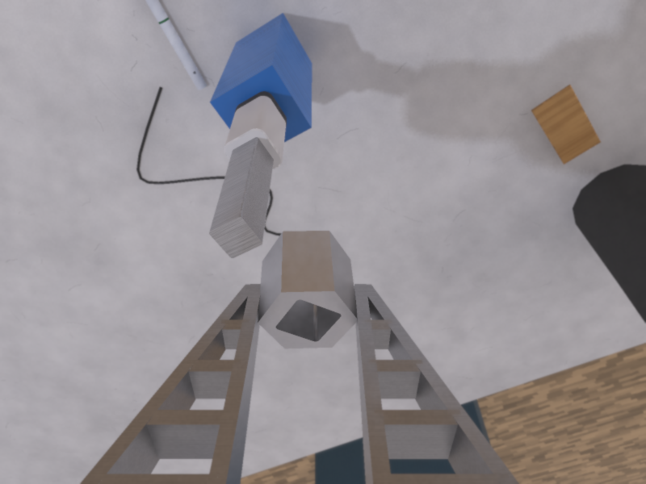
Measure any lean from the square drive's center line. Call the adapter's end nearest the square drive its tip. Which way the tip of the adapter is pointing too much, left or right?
It points too much to the left.

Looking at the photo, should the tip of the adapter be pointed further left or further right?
It should be pointed further right.

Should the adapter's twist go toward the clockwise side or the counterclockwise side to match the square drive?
clockwise

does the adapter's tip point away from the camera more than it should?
no

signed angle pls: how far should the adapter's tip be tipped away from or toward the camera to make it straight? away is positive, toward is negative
+3°

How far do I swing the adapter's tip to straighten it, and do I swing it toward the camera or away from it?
3°, away from the camera

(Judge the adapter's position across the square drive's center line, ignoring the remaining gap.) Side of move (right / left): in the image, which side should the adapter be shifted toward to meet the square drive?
Left

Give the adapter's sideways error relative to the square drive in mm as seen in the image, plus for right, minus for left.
+22.2 mm

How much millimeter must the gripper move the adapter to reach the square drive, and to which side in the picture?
22.2 mm to the left

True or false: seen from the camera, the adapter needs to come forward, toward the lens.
False

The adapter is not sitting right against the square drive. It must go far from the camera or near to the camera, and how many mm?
Far from the camera, by 5.1 mm.
